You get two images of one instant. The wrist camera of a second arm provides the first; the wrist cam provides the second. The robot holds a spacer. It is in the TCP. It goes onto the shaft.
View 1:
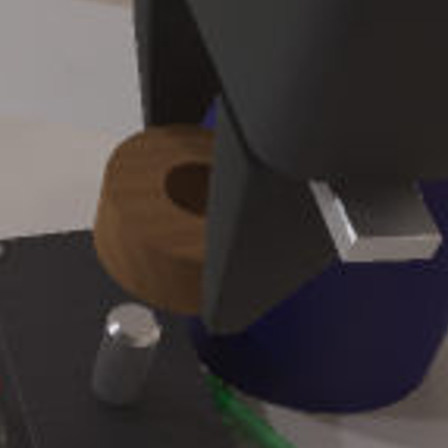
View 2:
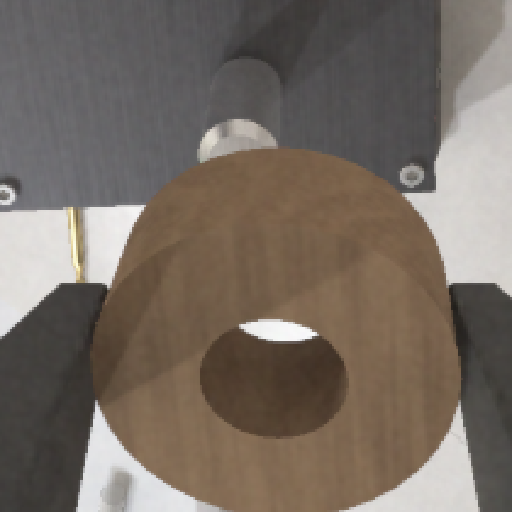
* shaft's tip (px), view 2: (238, 161)
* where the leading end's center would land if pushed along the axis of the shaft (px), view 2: (285, 146)
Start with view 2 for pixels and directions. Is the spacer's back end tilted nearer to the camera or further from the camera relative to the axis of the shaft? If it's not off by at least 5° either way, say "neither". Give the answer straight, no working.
neither
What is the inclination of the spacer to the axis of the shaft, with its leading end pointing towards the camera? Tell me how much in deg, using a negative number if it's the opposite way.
0
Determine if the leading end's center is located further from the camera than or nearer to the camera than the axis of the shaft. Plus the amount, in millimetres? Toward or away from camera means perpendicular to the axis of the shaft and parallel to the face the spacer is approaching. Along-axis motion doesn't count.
nearer, 4 mm
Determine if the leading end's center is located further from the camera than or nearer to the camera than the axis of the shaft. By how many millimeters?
nearer, 4 mm
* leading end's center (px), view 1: (187, 244)
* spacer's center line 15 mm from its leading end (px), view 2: (275, 362)
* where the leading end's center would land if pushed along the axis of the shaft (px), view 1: (153, 345)
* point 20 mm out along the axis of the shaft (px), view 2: (231, 222)
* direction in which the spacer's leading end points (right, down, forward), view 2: [0.06, -0.37, 0.93]
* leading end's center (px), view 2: (282, 289)
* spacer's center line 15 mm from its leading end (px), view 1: (200, 199)
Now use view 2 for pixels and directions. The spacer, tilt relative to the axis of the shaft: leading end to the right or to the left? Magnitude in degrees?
right, 2°
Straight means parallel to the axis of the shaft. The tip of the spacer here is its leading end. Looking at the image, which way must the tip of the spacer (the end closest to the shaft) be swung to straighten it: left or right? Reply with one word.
left
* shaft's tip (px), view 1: (135, 320)
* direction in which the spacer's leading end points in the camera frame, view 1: [-0.13, 0.56, 0.82]
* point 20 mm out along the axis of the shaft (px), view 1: (149, 273)
